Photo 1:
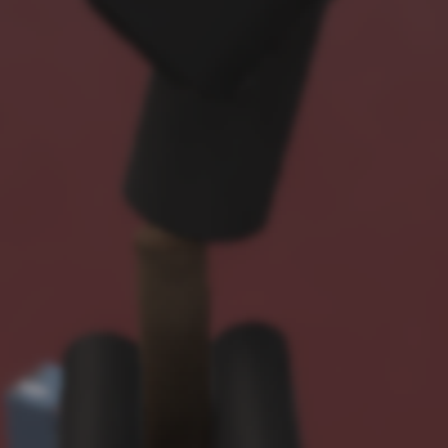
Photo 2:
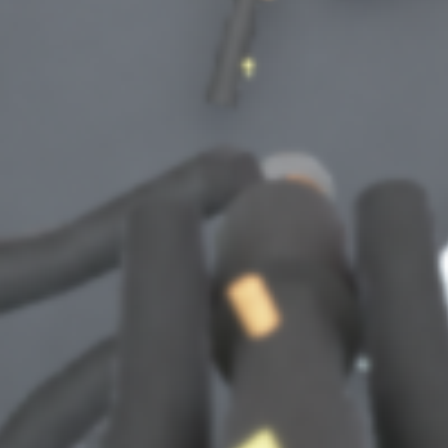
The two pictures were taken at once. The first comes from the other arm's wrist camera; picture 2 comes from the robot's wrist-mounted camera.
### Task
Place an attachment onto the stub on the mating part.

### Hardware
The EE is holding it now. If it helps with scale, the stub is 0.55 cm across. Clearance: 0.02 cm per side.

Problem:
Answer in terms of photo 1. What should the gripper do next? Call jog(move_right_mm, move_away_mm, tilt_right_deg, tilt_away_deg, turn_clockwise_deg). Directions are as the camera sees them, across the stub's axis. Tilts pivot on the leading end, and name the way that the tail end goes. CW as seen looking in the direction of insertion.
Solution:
jog(-1.8, 2.4, -15, 6, 0)
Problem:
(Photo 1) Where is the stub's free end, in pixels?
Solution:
(171, 234)
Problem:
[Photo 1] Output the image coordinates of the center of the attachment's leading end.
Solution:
(194, 205)
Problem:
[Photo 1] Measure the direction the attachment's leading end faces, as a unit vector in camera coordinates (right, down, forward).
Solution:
[-0.25, 0.93, 0.28]
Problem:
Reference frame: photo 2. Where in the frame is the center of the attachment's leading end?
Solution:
(280, 241)
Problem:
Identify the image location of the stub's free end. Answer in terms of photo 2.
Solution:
(296, 207)
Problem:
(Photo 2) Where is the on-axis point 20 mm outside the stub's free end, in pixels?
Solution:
(300, 213)
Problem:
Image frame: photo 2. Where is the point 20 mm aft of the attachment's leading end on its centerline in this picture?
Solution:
(286, 334)
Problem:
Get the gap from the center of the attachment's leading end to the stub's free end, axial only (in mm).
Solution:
3.3
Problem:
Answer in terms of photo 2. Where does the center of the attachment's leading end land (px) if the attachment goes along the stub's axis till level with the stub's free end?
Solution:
(280, 240)
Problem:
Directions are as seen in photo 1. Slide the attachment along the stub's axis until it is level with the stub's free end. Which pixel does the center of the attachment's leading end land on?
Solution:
(196, 246)
